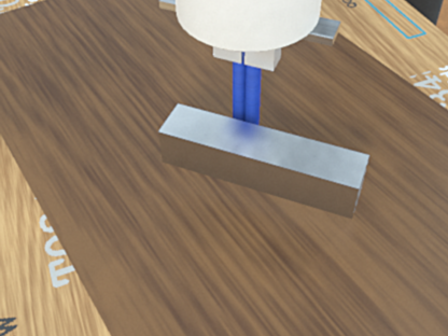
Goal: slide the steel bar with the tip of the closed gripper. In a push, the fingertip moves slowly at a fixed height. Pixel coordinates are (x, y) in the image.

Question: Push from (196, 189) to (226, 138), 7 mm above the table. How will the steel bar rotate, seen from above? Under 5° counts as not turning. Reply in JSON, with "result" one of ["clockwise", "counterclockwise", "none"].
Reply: {"result": "clockwise"}
